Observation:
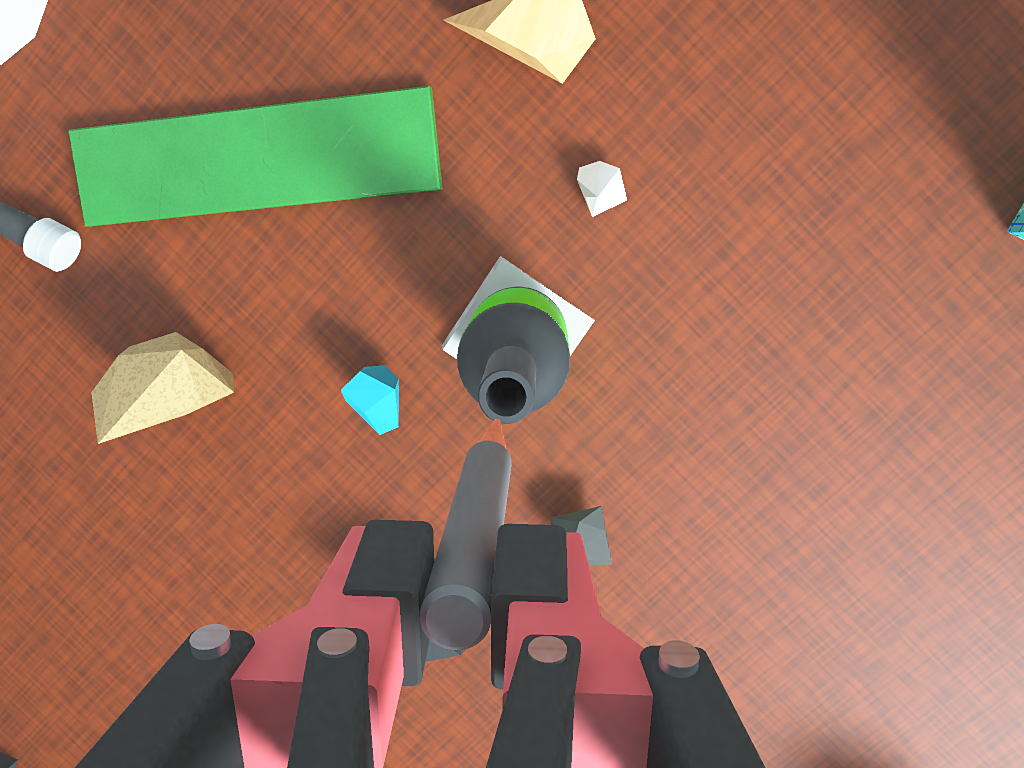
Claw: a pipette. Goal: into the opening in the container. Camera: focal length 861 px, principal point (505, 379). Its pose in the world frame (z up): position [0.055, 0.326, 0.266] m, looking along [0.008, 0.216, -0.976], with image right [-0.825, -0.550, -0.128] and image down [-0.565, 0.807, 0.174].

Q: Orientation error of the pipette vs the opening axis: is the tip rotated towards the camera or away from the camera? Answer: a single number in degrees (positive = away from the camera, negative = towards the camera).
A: 0
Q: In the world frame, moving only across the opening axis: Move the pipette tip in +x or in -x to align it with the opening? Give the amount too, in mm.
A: +x, 0.8 mm
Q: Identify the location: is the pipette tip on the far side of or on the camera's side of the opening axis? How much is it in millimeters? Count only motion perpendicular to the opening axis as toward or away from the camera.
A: far side, 4.4 mm
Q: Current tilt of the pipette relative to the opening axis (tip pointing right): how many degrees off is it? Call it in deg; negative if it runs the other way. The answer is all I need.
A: 0
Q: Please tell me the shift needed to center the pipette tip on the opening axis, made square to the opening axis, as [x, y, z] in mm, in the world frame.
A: [0.8, -4.4, 0.1]
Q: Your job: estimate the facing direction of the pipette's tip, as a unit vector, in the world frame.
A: [0.10, 0.00, -1.00]
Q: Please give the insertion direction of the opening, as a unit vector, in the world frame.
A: [0.10, 0.00, -1.00]
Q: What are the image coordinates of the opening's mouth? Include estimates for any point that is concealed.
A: (506, 397)
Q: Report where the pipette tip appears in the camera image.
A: (497, 422)
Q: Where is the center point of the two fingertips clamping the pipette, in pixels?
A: (466, 568)
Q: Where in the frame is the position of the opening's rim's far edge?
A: (502, 416)
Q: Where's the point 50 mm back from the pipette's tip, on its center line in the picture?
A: (481, 496)
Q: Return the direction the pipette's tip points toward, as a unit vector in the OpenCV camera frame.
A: [0.05, -0.23, 0.97]
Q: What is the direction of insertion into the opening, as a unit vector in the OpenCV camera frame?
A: [0.05, -0.23, 0.97]
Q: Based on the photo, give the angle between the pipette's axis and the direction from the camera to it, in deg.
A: 16 degrees
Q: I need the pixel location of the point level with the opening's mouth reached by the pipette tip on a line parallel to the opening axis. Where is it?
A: (499, 412)
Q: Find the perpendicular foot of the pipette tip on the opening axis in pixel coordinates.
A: (504, 405)
